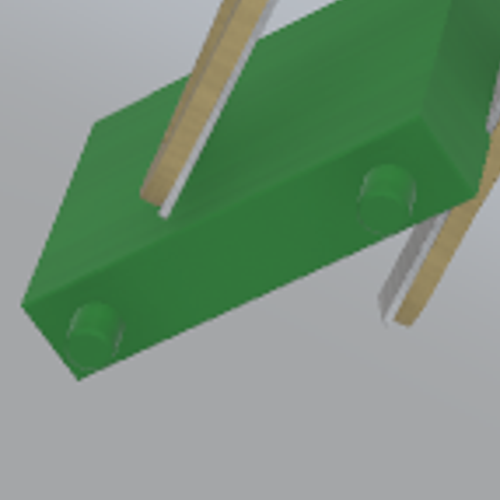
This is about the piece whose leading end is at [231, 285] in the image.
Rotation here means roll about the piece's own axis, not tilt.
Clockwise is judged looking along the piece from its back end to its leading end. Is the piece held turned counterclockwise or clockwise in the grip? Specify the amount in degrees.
Counterclockwise, 31.6°
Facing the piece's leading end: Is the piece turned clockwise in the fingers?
Yes
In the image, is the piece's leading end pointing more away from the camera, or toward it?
Toward
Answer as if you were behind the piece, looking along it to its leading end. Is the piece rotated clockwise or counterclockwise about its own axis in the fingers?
Counterclockwise
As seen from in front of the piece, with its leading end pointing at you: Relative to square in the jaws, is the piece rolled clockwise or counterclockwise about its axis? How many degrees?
Clockwise, 31.6°
